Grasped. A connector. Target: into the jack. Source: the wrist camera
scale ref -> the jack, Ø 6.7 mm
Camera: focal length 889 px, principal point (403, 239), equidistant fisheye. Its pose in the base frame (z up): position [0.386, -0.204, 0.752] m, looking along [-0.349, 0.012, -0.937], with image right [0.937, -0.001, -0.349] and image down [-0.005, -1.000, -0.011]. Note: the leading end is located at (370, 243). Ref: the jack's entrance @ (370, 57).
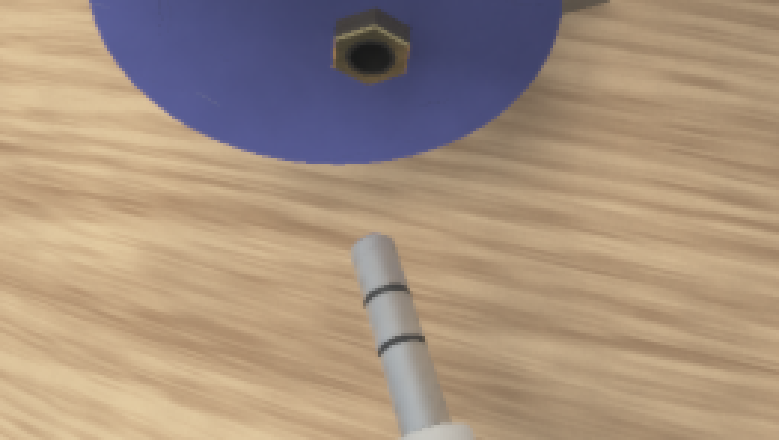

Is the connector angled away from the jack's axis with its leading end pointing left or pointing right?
left
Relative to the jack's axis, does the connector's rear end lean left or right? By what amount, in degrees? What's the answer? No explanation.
right, 16°
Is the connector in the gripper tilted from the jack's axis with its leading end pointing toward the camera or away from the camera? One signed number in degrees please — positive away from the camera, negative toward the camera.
+2
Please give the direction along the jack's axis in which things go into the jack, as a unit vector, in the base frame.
[-0.18, 0.84, -0.52]
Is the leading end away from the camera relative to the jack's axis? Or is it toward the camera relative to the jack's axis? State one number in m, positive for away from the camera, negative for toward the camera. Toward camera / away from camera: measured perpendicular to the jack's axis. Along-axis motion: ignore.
+0.0003
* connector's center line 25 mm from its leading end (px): (419, 406)
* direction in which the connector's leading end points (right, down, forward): [-0.26, -0.80, 0.55]
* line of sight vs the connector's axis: 56°
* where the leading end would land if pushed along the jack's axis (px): (379, 59)
